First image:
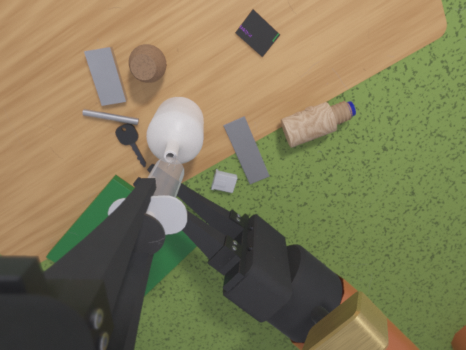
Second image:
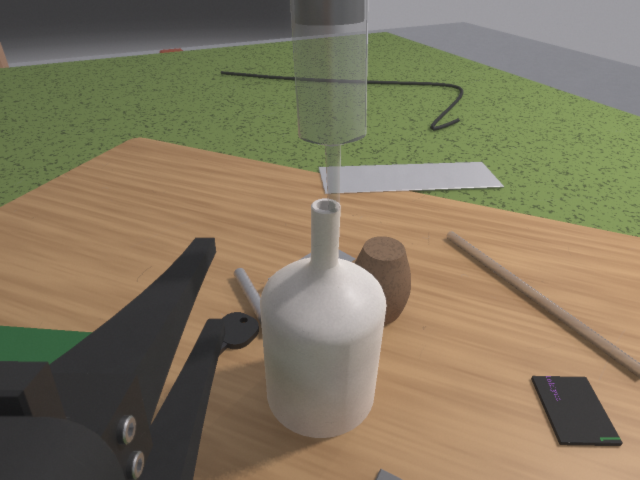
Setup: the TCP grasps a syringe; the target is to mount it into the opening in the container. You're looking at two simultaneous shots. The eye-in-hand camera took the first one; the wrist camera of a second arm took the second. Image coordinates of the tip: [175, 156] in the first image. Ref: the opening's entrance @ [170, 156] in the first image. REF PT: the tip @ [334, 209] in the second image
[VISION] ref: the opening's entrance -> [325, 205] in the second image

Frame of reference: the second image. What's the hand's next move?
Swing the syringe's back end 3° right and 4° to the near side, pivoting on its tip. Shift the syringe 2.6 mm left and 3.0 mm to the far side. Then guide it straight in.
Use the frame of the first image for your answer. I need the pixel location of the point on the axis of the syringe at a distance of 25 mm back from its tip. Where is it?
[169, 171]
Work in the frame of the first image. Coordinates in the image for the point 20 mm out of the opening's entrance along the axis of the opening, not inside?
[167, 168]
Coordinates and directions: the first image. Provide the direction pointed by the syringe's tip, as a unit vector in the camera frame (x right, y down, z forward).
[0.02, -0.43, 0.90]
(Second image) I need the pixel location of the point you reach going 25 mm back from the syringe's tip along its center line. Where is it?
[332, 130]
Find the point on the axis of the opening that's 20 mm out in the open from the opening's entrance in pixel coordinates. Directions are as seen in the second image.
[327, 145]
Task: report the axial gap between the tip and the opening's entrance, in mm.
0.3
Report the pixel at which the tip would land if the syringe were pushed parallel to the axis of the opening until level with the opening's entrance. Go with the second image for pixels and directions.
[334, 210]
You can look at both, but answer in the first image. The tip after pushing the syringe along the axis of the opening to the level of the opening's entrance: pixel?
[175, 156]
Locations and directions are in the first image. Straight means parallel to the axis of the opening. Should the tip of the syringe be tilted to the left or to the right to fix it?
The tip should be tilted to the left.
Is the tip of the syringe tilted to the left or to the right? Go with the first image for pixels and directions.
The tip is tilted to the right.
